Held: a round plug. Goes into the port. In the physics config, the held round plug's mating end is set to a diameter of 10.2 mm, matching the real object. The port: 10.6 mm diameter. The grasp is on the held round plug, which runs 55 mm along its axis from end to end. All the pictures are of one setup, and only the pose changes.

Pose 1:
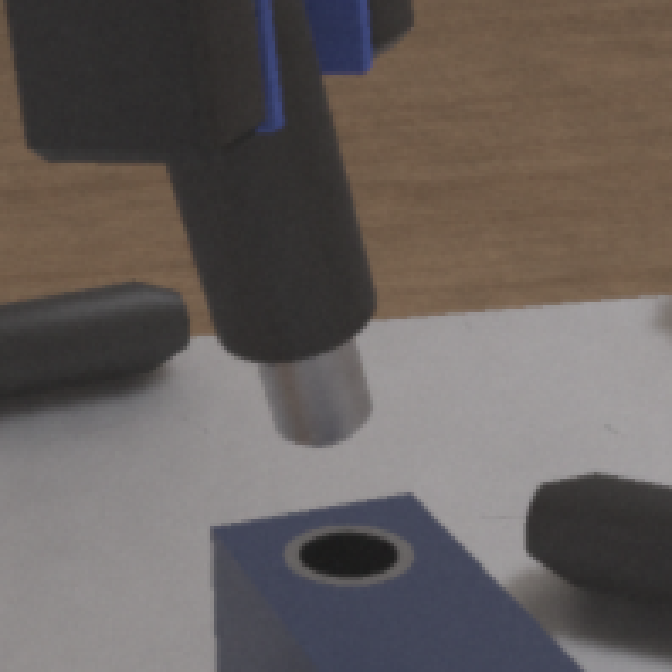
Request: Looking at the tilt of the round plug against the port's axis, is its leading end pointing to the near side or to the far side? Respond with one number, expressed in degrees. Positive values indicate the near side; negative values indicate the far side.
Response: -12.1

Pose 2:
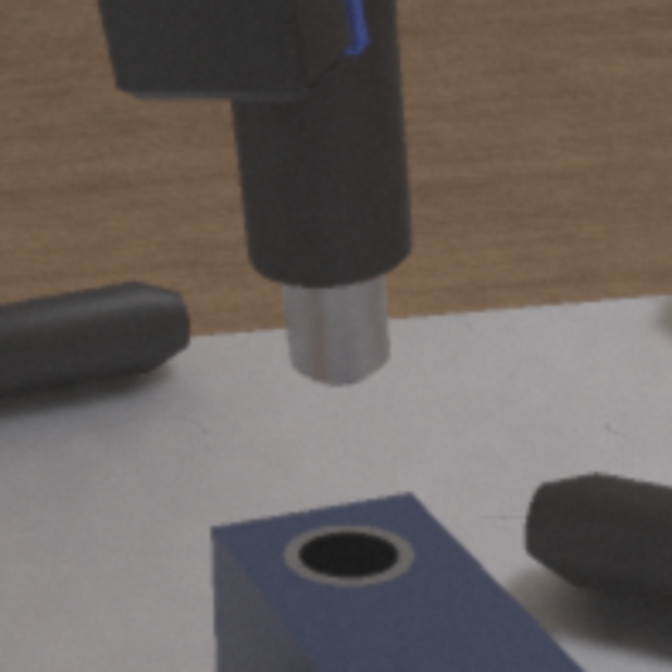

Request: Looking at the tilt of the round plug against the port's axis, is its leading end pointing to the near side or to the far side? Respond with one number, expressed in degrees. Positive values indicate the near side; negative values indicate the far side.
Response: -8.2

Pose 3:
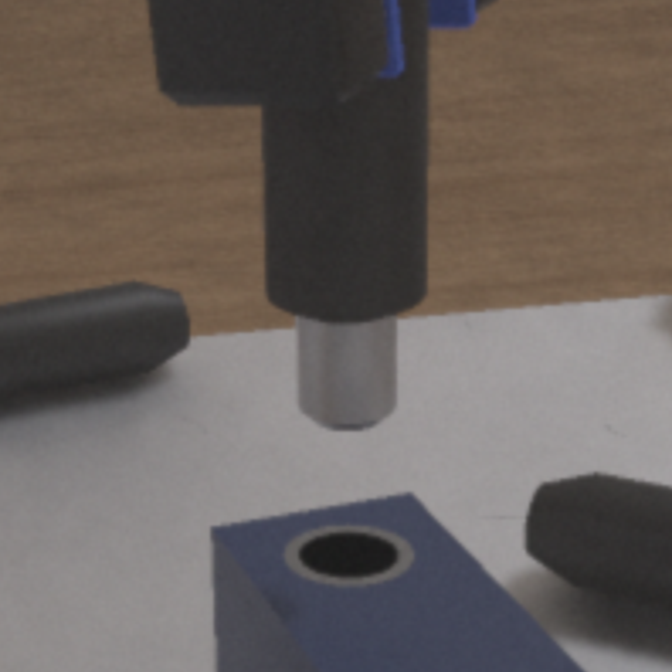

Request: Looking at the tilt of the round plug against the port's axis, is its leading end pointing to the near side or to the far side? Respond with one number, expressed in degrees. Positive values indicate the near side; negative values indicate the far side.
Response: 0.0

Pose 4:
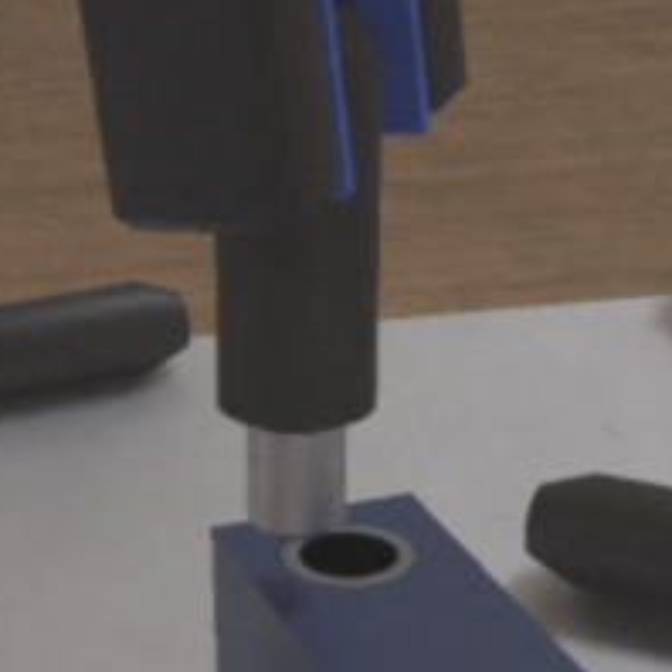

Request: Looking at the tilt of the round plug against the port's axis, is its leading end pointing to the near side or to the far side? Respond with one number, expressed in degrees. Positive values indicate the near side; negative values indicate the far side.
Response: 2.3

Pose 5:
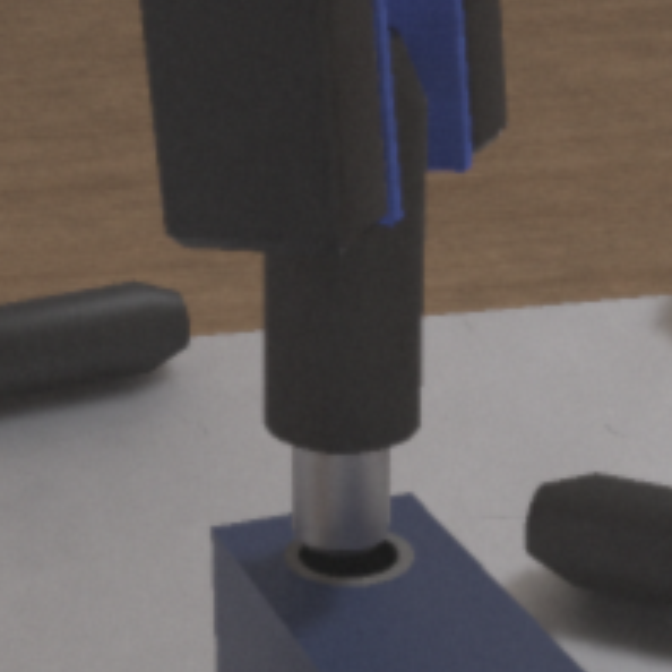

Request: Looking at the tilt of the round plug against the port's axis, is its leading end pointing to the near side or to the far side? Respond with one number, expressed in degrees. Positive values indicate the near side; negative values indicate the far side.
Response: 0.8
